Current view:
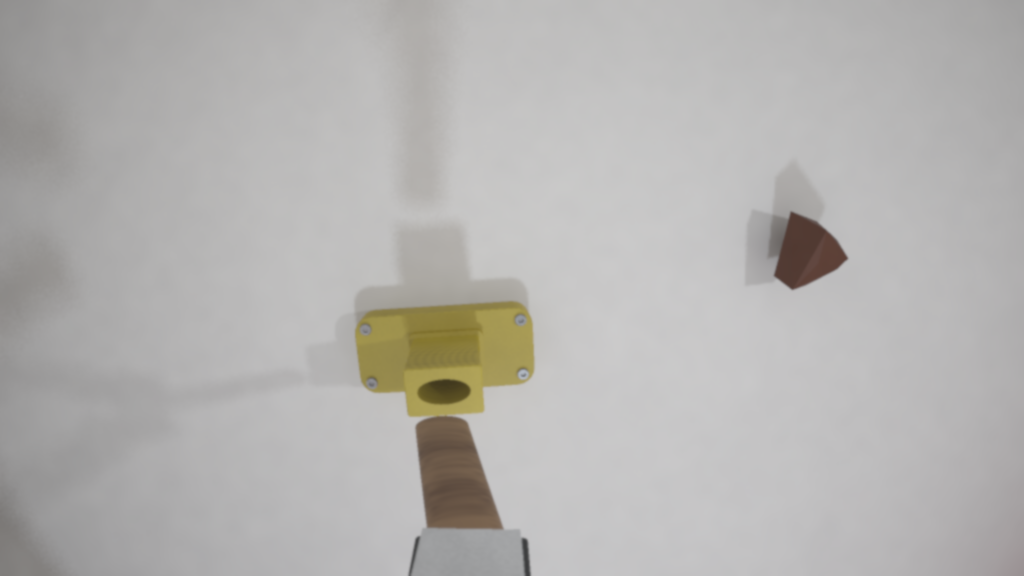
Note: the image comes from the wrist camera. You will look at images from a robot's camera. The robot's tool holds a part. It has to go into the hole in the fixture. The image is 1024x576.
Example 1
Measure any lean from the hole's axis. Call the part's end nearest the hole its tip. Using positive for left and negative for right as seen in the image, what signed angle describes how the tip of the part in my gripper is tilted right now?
7°

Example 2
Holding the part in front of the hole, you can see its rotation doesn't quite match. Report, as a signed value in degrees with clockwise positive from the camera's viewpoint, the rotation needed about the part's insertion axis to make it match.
-4 degrees

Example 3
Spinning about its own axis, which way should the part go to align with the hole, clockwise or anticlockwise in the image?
It should go anticlockwise.

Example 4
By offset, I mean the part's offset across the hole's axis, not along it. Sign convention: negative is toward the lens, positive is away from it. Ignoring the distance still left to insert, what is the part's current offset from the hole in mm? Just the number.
1.7
